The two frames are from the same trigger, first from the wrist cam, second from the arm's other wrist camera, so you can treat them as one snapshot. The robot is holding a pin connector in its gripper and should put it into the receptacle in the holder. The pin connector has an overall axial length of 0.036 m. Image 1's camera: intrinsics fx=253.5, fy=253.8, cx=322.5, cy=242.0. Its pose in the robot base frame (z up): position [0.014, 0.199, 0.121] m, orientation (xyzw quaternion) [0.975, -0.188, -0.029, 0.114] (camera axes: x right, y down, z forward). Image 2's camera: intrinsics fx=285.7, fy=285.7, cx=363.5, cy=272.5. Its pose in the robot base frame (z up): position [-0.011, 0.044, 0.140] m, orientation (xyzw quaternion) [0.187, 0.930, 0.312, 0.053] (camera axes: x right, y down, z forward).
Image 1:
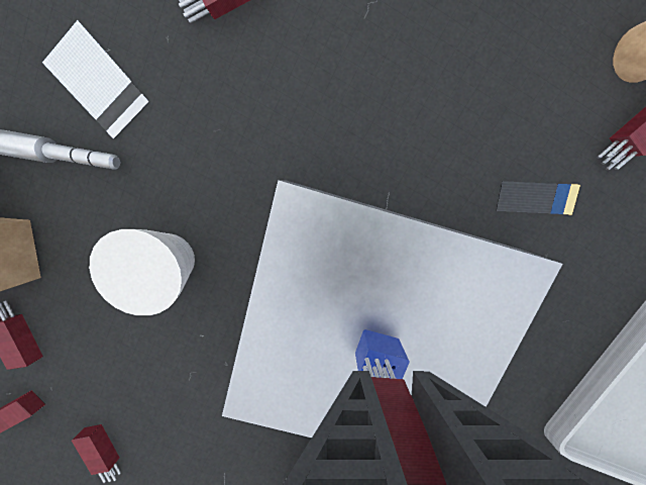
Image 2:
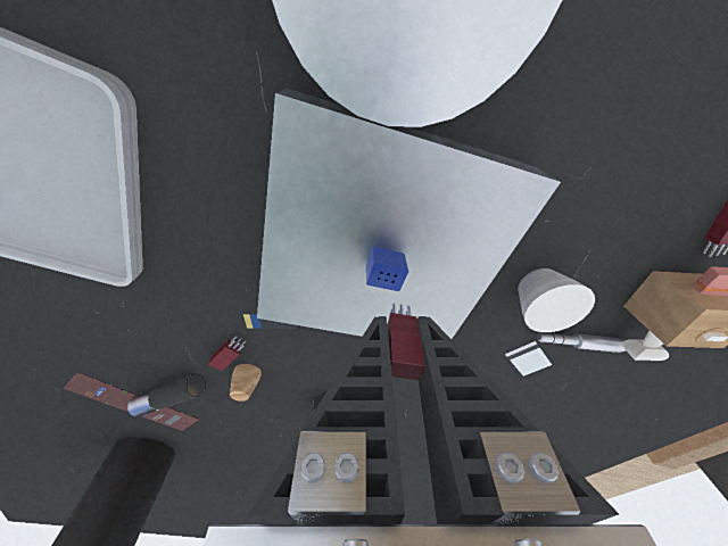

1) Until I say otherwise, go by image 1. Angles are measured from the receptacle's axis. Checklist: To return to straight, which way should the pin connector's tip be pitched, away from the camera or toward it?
The tip should be pitched 7° away from the camera.

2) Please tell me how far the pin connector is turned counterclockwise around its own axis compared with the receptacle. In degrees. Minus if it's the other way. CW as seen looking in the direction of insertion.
7

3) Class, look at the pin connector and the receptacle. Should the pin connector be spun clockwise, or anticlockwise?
clockwise

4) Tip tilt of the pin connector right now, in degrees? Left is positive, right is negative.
+2°

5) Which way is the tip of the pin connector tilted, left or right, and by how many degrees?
Left, 2 degrees

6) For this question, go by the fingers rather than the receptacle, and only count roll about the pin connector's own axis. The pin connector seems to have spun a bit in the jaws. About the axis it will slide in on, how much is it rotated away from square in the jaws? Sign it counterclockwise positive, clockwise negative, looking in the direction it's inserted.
-9°

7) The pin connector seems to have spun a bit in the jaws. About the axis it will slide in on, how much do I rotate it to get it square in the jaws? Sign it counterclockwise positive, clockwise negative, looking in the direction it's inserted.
9°

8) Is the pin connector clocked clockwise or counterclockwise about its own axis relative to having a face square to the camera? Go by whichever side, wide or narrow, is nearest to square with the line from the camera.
clockwise

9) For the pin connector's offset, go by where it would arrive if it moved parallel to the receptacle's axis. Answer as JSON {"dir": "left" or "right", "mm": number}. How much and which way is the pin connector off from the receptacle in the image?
{"dir": "left", "mm": 2}

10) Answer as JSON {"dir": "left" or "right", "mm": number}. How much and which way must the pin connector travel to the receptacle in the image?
{"dir": "right", "mm": 2}

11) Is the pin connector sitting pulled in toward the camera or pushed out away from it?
Pulled in toward the camera, 11 mm.

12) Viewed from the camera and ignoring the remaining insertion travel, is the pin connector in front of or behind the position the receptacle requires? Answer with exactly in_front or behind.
in_front

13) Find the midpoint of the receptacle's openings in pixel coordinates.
(383, 369)

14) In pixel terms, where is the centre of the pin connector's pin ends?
(375, 364)

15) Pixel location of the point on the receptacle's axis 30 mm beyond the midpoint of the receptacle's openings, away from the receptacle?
(407, 447)

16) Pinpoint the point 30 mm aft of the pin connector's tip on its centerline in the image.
(408, 464)

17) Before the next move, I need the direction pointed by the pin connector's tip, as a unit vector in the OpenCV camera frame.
[-0.06, -0.34, 0.94]

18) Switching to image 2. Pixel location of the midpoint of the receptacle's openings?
(387, 277)

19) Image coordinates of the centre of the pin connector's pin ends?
(400, 308)

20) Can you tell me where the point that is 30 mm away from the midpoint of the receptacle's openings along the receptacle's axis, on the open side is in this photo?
(393, 326)

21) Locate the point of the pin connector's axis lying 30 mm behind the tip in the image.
(404, 358)

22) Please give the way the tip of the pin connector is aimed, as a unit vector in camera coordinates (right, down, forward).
[0.06, -0.51, 0.86]

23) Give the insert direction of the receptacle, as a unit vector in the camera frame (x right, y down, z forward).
[-0.02, -0.60, 0.80]

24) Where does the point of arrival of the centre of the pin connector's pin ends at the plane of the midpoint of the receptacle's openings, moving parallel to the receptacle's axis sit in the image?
(397, 294)

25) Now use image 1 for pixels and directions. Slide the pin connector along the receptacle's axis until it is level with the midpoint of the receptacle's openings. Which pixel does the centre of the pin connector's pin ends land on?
(370, 346)
